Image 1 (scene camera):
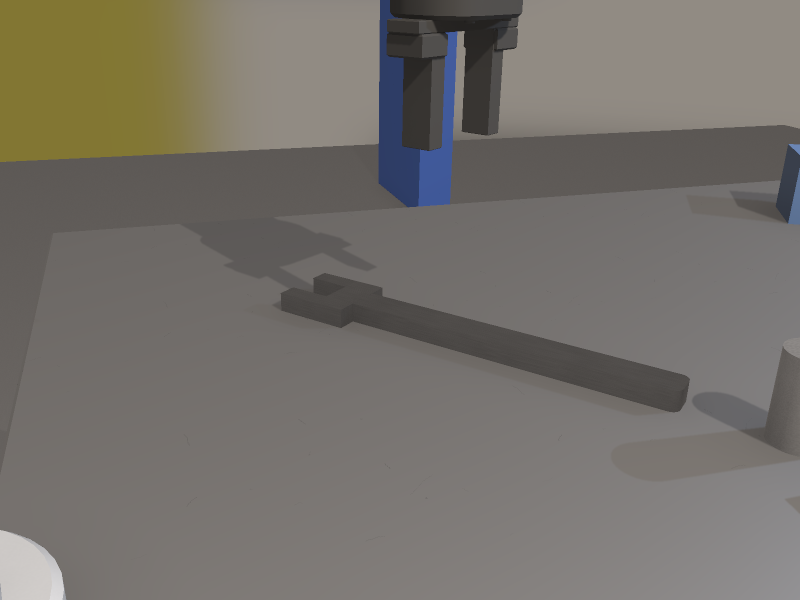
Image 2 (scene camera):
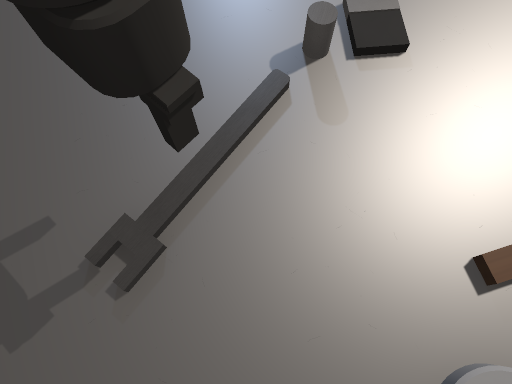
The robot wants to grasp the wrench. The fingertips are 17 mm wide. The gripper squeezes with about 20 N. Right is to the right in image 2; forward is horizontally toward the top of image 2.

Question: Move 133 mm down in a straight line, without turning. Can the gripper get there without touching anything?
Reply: No
